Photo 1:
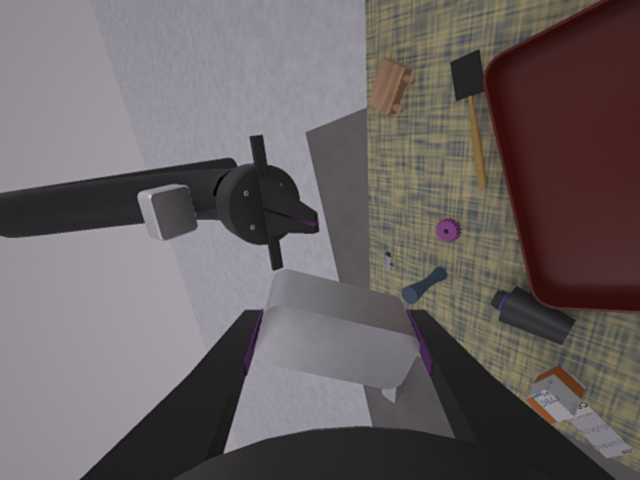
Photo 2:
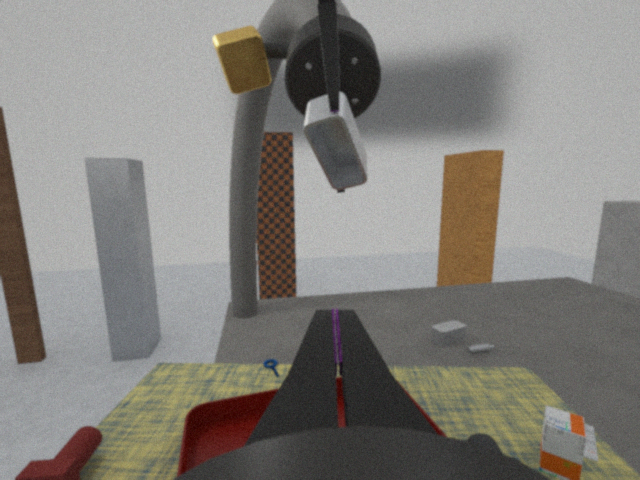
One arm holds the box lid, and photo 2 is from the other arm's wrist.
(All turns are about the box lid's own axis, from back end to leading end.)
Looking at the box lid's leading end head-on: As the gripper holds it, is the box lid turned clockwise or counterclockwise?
Counterclockwise
